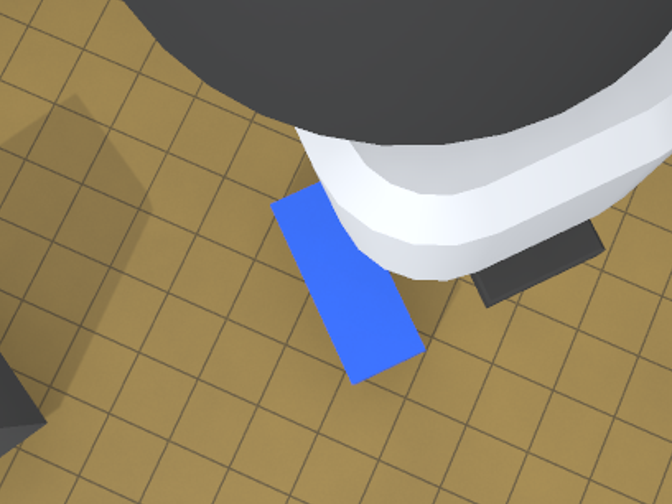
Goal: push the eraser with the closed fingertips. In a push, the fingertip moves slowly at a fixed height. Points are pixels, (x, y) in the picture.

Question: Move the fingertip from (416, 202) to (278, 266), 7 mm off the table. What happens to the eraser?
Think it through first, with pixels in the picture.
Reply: In the picture, it goes mostly left.
The center of mass is at (348, 278).
The push's line passes above the center of mass.
Pushing left, above the center of mass, turns it counterclockwise.
Answer: It slides, and turns counterclockwise by about 50° (seen from above).
